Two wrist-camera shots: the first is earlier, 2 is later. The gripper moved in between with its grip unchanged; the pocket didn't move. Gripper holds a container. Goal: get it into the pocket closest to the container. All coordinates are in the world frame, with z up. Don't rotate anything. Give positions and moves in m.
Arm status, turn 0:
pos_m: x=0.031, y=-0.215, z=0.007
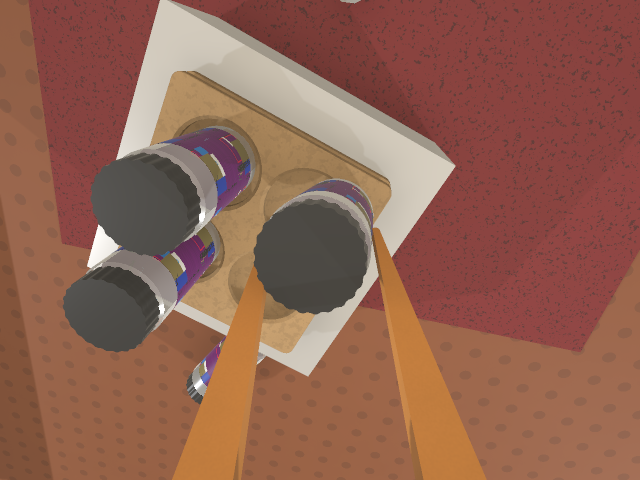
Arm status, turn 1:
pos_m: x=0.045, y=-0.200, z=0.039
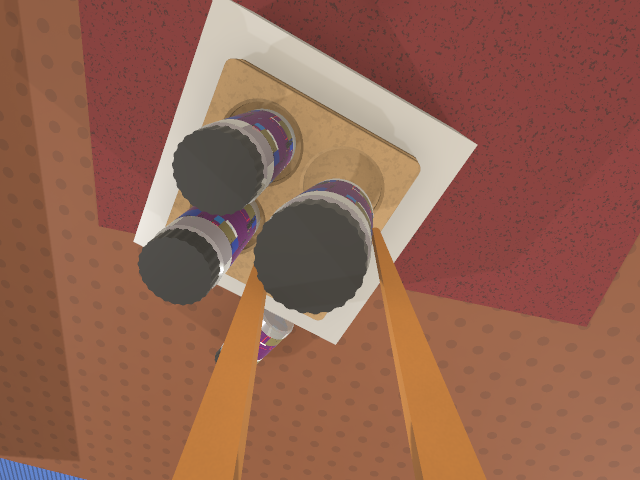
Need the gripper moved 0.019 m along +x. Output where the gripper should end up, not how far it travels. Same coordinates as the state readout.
x=0.064, y=-0.200, z=0.039
